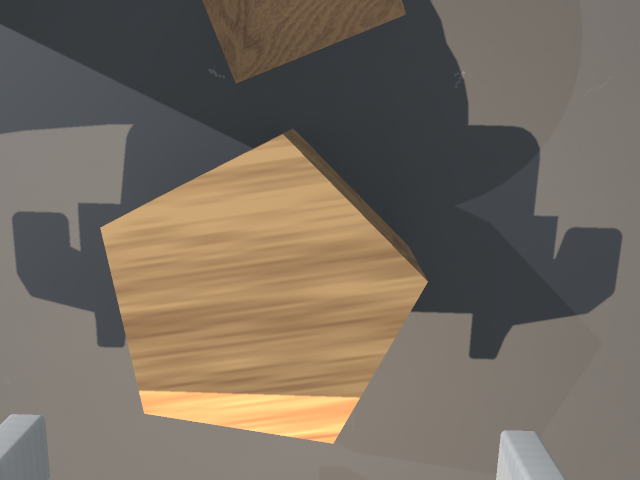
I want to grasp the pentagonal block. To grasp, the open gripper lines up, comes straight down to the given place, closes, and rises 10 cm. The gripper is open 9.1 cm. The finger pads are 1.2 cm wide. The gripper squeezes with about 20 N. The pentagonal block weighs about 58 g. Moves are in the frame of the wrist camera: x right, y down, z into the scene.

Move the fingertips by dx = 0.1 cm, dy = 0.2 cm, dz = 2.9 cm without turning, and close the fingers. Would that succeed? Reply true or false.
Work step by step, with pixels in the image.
Open fingertips: (105, 414) and (466, 426)
Their height above the table: 1.4 cm
Way in: clear.
The fingers overlap it by 1.8 cm from their tips.
They only catch its edge, so the first finger pushes it aside.
Answer: false

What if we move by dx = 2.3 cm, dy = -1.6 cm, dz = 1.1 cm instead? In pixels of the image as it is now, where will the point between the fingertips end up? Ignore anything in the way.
(378, 364)

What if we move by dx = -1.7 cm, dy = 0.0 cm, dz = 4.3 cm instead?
(222, 398)
